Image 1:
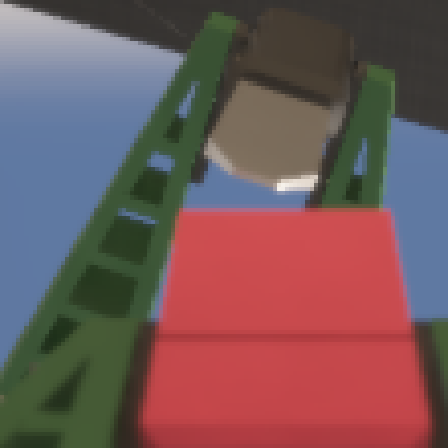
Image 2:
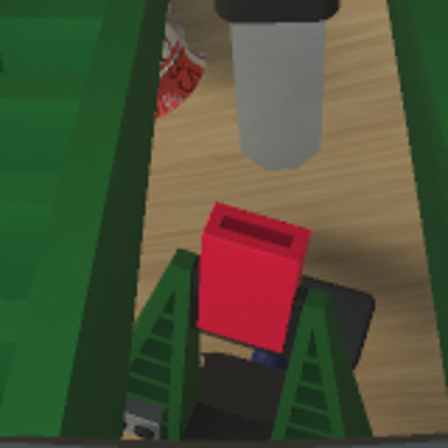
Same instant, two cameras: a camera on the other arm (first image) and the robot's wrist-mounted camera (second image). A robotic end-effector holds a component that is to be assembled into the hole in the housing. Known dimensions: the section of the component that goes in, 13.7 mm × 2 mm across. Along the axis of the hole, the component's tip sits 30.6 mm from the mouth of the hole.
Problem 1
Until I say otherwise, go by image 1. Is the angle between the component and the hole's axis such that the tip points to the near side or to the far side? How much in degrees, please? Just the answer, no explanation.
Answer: Near side, 5 degrees

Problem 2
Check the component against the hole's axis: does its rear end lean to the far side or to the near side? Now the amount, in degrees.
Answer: Far side, 5 degrees

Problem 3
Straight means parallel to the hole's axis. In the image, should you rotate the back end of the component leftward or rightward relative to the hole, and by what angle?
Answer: Leftward, 4°

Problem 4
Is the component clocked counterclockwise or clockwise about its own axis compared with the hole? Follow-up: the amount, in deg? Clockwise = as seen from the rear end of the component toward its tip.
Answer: Counterclockwise, 18 degrees

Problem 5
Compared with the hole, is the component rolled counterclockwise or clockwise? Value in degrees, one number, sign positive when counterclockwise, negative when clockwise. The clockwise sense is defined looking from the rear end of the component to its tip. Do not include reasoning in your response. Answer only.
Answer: 18

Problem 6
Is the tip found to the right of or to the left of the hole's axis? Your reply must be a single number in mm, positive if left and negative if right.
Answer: 3.3

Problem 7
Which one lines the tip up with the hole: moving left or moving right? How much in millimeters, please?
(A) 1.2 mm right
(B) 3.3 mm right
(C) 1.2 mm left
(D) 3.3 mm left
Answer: B

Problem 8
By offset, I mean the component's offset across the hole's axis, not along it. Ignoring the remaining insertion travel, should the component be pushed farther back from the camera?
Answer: No.

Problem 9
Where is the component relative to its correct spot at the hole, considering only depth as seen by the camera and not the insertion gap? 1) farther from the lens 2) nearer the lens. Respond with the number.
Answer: 1
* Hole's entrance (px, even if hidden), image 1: (285, 250)
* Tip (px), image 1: (255, 179)
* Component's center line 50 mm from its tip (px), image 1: (283, 101)
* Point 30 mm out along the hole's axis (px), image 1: (285, 160)
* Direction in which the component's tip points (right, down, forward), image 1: [-0.06, 0.24, -0.97]
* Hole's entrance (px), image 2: (256, 231)
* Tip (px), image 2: (281, 167)
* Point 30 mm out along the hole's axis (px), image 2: (266, 153)
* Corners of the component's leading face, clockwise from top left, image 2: (265, 165), (296, 164), (296, 169), (265, 170)
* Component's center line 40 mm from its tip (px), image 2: (278, 41)
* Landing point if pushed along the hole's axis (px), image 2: (269, 246)
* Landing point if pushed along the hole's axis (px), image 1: (250, 274)
